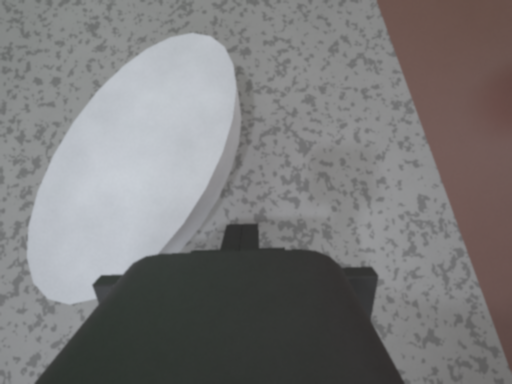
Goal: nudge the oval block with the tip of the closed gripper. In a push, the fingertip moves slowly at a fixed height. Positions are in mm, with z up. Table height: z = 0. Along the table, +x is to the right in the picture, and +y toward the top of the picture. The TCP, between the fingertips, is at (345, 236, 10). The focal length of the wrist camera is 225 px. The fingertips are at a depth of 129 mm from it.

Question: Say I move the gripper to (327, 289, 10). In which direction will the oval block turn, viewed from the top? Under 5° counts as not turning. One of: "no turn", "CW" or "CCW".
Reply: CCW
